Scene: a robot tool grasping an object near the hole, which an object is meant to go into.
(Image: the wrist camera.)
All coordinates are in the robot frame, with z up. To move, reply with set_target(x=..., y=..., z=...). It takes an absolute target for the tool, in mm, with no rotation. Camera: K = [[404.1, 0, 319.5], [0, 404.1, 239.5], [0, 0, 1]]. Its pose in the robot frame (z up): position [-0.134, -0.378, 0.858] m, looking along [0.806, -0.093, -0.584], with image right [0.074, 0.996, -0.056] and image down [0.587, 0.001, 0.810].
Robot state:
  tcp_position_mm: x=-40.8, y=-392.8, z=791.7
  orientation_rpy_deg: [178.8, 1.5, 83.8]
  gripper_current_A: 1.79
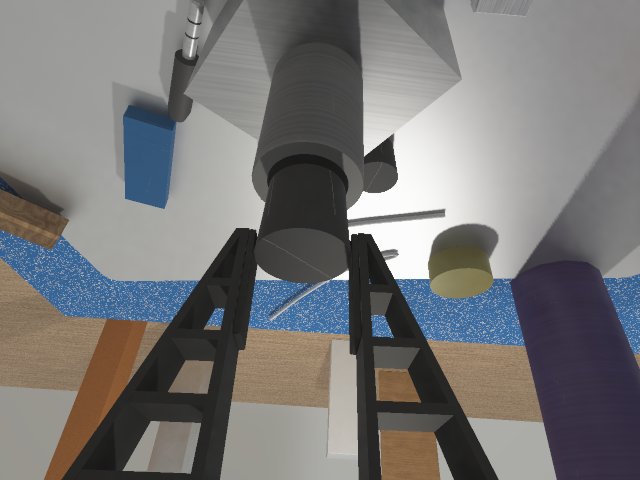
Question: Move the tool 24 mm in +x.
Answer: set_target(x=-16.8, y=-392.8, z=791.7)
